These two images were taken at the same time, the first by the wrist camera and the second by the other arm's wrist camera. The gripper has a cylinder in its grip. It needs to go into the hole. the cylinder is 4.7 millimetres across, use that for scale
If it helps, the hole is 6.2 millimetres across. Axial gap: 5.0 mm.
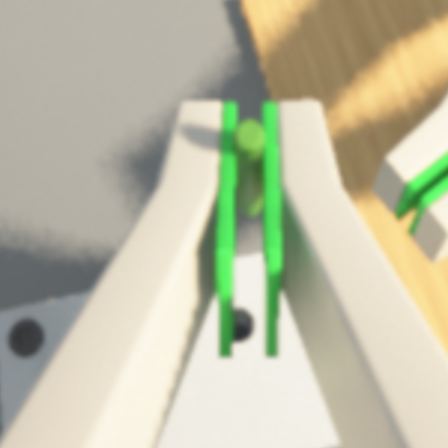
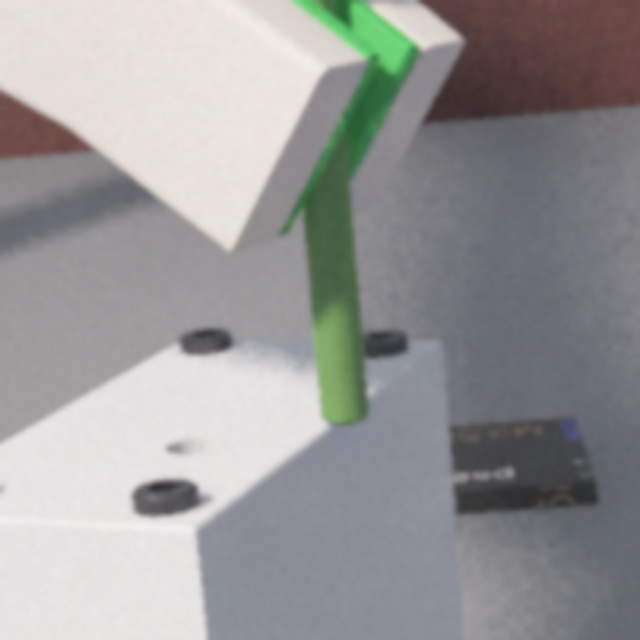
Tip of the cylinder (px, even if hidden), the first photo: (249, 204)
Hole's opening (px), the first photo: (238, 324)
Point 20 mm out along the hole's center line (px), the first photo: (240, 308)
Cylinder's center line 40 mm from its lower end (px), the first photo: (248, 147)
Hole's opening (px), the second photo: (194, 446)
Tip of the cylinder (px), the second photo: (345, 420)
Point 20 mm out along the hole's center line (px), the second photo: (173, 254)
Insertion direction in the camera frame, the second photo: [0.09, 0.96, 0.25]
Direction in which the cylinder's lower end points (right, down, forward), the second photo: [0.09, 0.97, 0.22]
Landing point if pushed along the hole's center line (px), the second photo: (349, 471)
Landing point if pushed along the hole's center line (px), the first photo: (249, 210)
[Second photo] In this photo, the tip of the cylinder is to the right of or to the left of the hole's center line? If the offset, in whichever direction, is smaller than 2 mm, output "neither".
Right
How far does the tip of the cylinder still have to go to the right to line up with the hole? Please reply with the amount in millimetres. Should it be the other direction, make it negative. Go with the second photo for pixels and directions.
-15.0
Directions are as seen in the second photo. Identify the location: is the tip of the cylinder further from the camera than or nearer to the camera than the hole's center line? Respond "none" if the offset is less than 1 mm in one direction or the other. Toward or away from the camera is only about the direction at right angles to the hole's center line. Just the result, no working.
Nearer
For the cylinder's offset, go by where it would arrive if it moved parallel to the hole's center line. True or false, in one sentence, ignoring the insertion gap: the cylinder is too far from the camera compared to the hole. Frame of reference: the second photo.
False, it is not too far from the camera.
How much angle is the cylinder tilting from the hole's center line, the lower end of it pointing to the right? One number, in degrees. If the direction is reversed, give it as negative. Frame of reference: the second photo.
-0.2
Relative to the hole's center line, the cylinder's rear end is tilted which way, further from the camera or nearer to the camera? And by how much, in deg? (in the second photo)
Further, 1.5°
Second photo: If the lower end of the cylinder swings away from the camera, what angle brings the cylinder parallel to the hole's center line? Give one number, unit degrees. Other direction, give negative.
1.5
